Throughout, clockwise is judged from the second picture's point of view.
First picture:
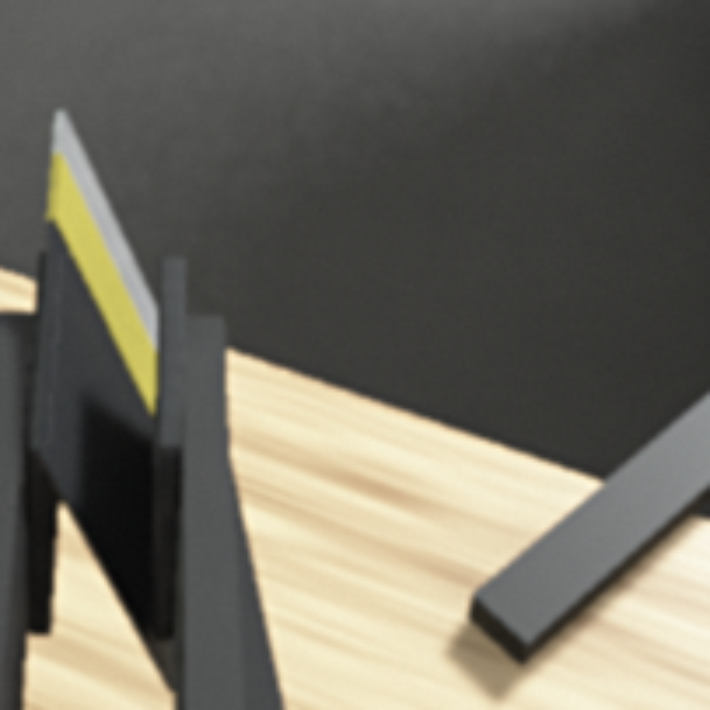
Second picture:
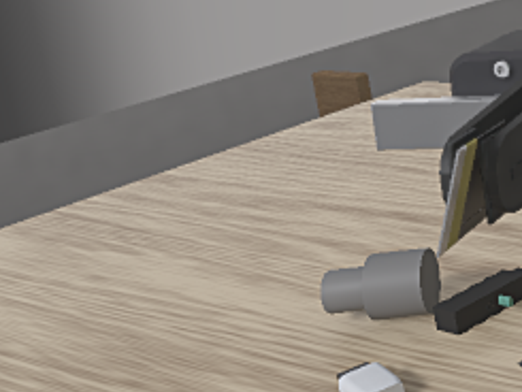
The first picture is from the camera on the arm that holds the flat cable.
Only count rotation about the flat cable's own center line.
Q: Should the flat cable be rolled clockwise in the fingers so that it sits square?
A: no
